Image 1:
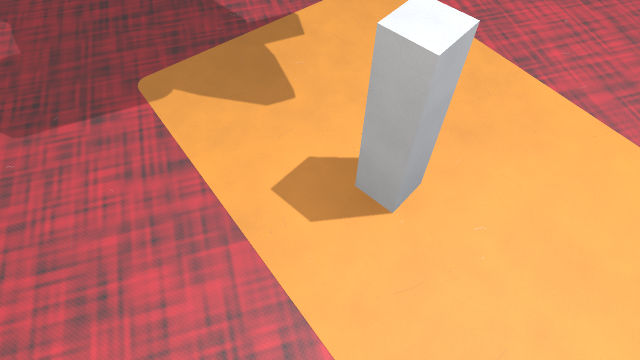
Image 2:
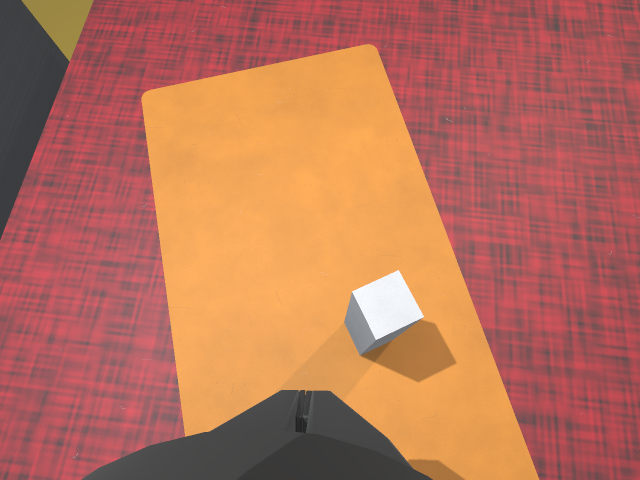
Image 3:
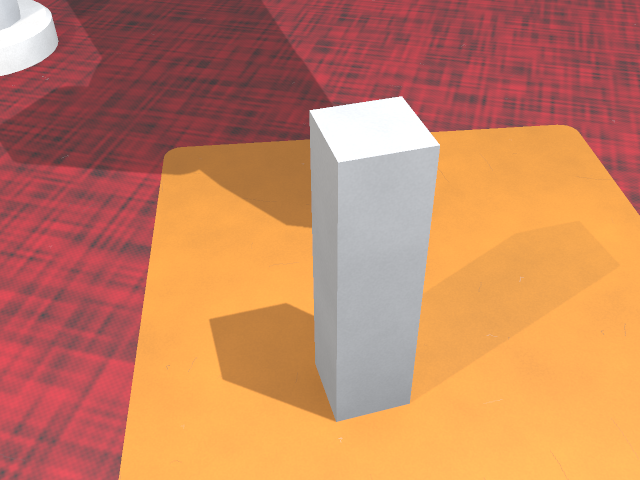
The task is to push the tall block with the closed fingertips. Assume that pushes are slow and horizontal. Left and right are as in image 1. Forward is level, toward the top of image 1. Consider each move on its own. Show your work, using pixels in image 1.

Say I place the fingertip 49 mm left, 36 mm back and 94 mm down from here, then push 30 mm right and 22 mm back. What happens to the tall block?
Center of mass: (403, 121)
Path: (338, 31) to (415, 66)
The push is 89 mm up, and the edge of the base is 14 mm past the center of mass.
Tipping takes table friction over about 0.2, and most tables have more.
Answer: It starts to tip over.

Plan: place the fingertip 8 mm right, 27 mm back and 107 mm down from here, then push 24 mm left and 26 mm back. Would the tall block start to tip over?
Center of mass: (403, 121)
Path: (459, 44) to (415, 83)
The push is 75 mm up, and the edge of the base is 13 mm past the center of mass.
Tipping takes table friction over about 0.2, and most tables have more.
Answer: Yes.
